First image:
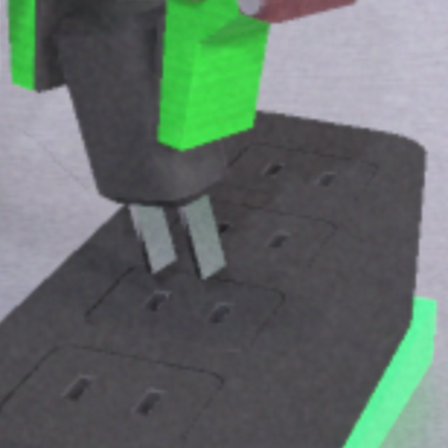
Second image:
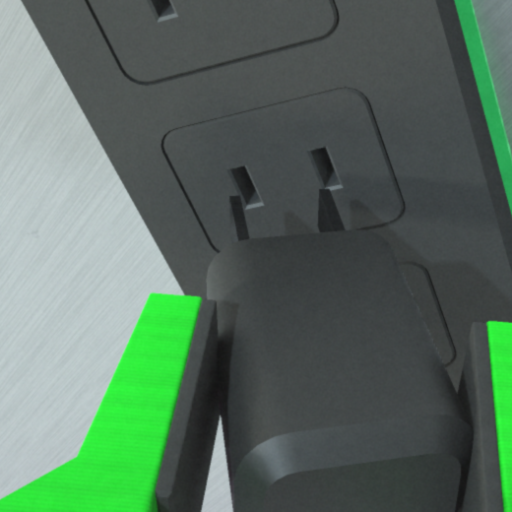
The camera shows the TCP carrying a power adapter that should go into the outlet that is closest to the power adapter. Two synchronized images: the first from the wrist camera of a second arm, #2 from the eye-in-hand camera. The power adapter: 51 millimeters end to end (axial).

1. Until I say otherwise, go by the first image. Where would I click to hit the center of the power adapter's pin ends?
(187, 270)
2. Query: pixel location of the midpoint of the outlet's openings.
(187, 306)
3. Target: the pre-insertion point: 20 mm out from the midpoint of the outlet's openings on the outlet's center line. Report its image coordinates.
(188, 210)
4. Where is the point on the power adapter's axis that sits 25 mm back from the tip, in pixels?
(153, 145)
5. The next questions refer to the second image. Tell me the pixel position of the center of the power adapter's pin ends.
(279, 209)
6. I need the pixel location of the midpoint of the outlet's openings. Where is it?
(285, 178)
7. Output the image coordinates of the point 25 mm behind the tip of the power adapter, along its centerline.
(311, 325)
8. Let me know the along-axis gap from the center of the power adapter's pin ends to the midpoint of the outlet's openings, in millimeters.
7.7
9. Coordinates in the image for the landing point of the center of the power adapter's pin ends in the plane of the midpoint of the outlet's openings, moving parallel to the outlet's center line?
(284, 177)
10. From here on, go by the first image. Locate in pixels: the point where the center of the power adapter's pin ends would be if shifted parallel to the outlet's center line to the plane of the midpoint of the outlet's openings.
(186, 307)
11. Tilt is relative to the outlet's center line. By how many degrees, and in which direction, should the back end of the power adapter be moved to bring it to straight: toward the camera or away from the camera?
6°, toward the camera
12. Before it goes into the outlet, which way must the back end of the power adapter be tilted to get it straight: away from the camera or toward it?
The back end must be tilted 6° toward the camera.
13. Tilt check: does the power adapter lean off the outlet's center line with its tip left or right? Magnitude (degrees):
15 degrees right
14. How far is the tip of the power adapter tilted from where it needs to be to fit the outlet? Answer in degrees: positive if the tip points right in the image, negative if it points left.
+15°
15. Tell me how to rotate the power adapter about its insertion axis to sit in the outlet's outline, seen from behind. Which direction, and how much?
Counterclockwise, 21 degrees
